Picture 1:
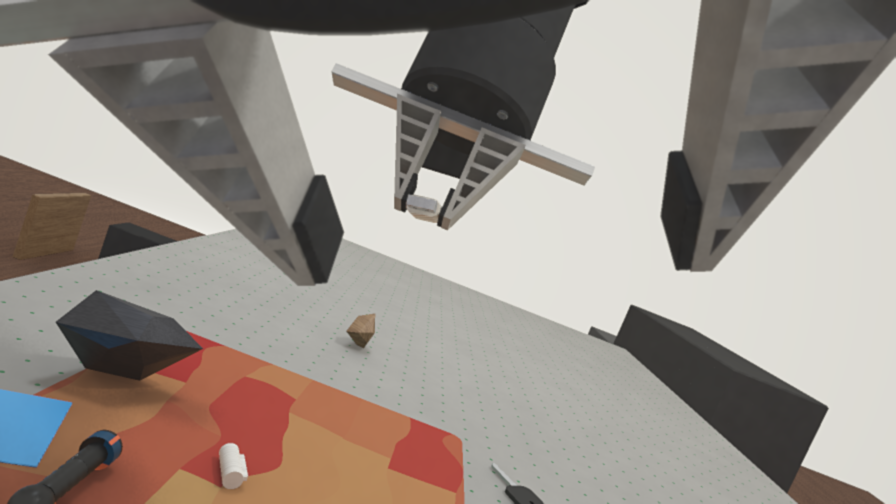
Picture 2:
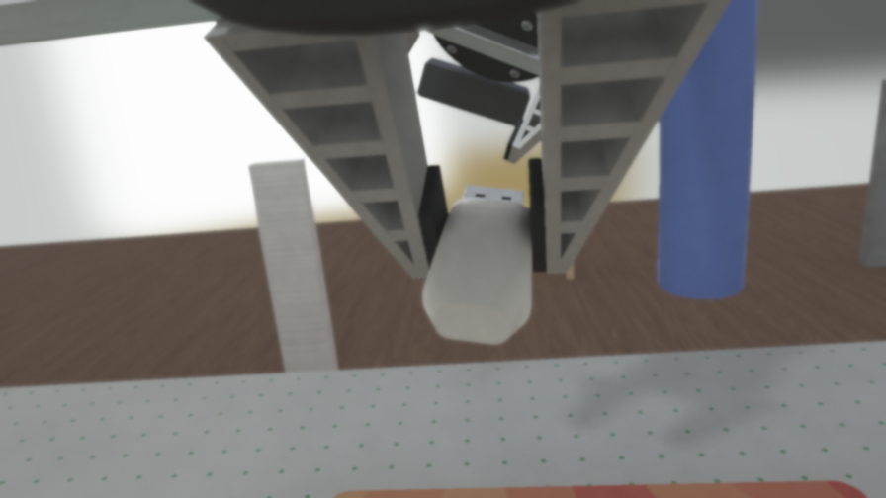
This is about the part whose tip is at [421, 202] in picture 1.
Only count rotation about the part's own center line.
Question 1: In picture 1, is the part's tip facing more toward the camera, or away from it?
toward
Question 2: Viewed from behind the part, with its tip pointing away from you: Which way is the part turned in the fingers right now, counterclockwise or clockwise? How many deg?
clockwise, 10°
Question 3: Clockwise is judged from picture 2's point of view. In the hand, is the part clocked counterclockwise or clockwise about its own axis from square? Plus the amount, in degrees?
clockwise, 10°
